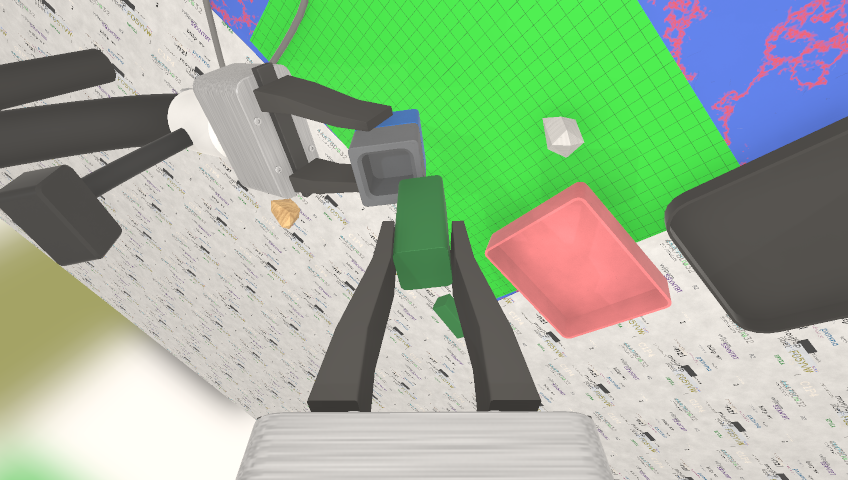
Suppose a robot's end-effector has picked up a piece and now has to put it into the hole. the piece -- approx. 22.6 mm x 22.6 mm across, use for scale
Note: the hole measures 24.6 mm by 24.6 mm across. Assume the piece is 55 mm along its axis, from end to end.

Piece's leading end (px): (423, 195)
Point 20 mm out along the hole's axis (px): (385, 197)
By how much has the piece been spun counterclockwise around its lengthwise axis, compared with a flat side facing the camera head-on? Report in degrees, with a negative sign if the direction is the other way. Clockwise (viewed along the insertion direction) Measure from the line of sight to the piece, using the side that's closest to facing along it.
9
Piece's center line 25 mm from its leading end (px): (423, 224)
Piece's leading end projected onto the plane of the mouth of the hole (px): (423, 193)
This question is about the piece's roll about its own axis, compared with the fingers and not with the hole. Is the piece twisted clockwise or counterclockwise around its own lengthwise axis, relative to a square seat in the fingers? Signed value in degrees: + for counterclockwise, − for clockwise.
9
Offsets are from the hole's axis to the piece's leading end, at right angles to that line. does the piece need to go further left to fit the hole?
yes
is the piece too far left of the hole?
no
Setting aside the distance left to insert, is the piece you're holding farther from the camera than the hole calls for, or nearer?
Farther
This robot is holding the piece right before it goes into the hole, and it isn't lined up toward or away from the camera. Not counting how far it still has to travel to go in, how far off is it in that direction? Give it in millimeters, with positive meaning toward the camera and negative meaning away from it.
-8.9 mm
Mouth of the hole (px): (388, 176)
